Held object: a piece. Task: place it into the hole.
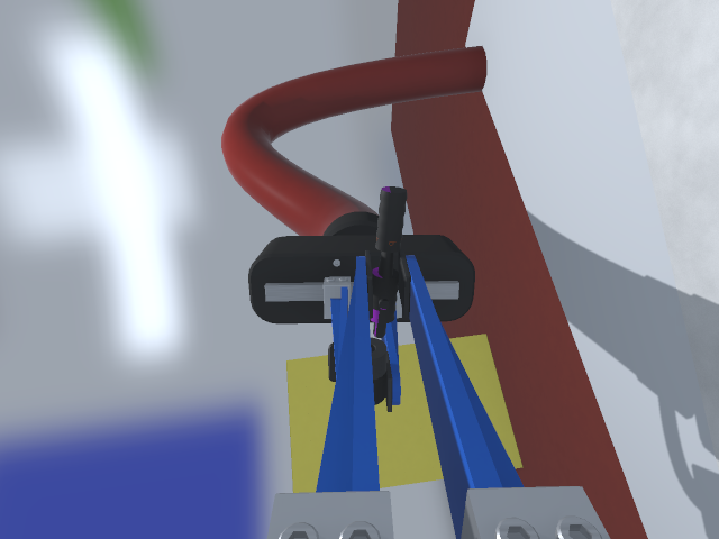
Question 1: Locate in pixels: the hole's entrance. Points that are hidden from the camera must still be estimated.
[368, 348]
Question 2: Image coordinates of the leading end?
[379, 335]
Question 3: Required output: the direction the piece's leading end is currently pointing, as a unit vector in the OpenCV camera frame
[-0.07, 0.90, 0.43]
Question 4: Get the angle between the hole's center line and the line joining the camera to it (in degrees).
54 degrees
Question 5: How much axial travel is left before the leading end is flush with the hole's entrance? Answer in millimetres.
4.8 mm
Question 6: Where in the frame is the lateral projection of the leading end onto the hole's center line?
[368, 338]
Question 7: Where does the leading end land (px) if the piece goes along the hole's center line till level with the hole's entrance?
[378, 345]
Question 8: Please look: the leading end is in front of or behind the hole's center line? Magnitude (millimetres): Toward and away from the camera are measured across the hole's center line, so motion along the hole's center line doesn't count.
behind, 2.1 mm
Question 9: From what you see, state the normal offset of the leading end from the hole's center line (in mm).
4.7 mm
